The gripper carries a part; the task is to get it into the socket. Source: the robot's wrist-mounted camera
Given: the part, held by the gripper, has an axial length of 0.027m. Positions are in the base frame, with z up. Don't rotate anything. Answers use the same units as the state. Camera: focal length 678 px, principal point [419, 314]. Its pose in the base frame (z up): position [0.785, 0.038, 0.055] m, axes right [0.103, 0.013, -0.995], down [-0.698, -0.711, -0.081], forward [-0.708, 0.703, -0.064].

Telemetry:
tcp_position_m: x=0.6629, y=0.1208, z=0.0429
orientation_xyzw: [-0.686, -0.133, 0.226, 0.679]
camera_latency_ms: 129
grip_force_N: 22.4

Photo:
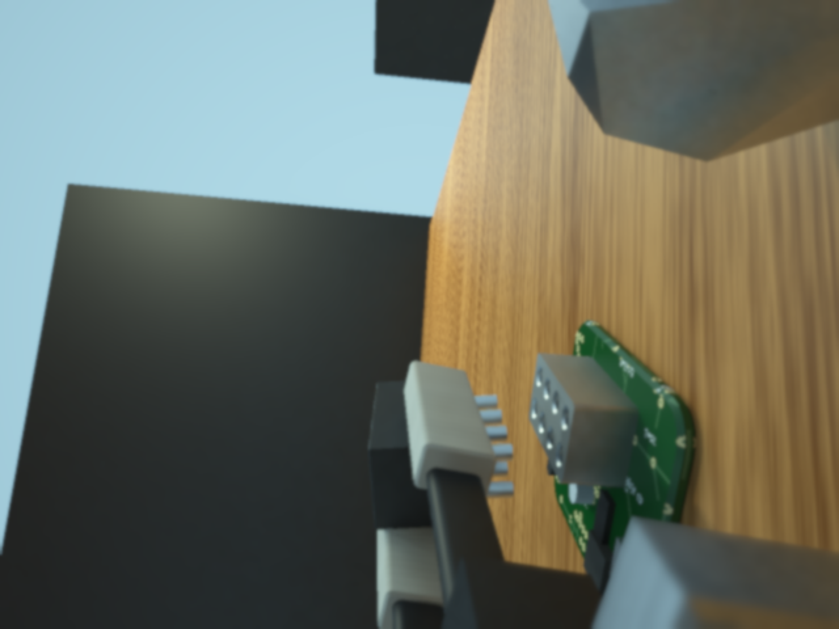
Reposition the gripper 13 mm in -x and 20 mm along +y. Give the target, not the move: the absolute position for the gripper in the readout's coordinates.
x=0.6499, y=0.1408, z=0.0429

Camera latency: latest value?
129 ms

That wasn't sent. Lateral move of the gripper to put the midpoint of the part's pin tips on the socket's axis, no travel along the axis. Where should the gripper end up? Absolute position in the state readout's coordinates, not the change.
x=0.6653, y=0.1276, z=0.0429
